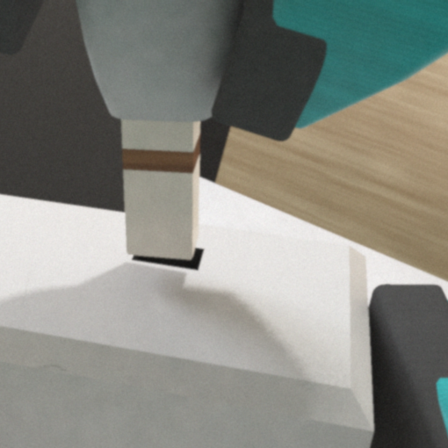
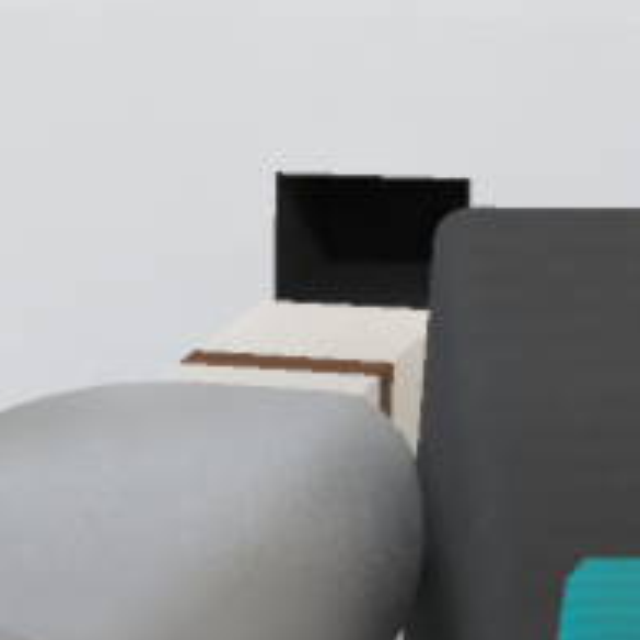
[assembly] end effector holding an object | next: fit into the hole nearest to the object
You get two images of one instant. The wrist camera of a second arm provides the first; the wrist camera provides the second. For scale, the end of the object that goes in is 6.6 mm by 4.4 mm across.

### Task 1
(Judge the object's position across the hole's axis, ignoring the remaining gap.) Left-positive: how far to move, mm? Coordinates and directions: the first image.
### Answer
-0.6 mm
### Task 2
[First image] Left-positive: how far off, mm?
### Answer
0.6 mm
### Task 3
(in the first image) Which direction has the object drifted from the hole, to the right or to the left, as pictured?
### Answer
It has drifted to the left.
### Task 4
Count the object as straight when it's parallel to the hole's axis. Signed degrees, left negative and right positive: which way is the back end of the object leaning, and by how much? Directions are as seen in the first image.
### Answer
-5°
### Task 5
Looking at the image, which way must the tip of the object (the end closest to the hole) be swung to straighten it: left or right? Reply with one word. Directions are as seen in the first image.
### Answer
left
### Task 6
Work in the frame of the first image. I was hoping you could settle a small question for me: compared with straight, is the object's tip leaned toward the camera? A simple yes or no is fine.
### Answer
No
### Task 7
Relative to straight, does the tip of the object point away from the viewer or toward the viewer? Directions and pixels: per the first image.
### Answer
away
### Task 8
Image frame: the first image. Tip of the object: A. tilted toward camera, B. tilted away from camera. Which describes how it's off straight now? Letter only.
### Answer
B
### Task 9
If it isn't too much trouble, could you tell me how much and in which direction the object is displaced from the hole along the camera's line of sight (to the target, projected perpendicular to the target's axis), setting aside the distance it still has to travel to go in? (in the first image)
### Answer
4.0 mm toward the camera
